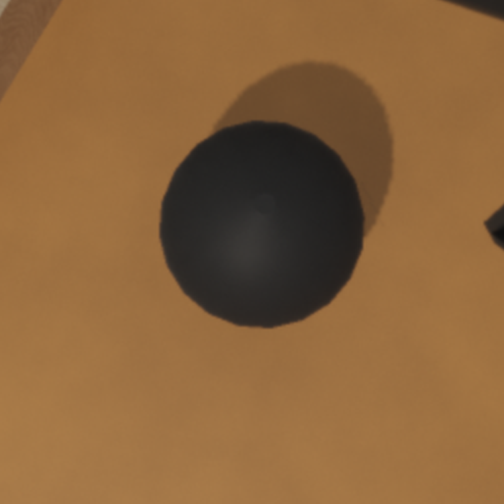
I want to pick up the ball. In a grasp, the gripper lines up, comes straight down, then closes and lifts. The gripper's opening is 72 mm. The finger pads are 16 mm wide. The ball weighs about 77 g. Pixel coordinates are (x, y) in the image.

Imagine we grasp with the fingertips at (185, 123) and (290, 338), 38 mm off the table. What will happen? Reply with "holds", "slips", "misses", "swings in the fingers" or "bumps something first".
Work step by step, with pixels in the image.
Way in: clear.
The fingers overlap it by 25 mm from their tips.
Width at the pads: 60 mm
Once gripped, the pads press on it about 10° from head-on.
Weight: about 77 g
Center of mass: (261, 226), 8 mm horizontally from the middle of where it's gripped
The pads can hold that.
Answer: holds
